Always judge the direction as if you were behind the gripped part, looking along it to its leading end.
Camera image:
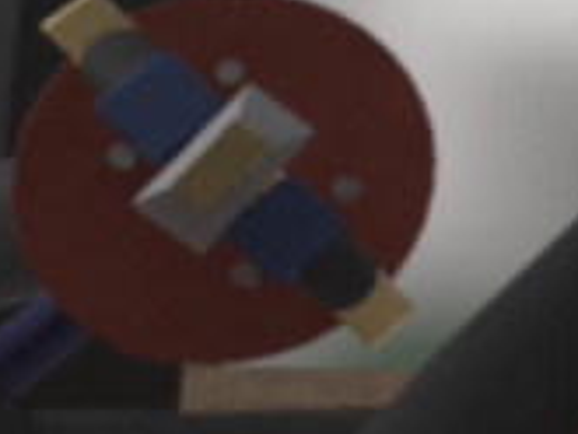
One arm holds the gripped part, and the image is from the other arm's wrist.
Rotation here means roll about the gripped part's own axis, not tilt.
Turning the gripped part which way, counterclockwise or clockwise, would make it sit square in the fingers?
counterclockwise
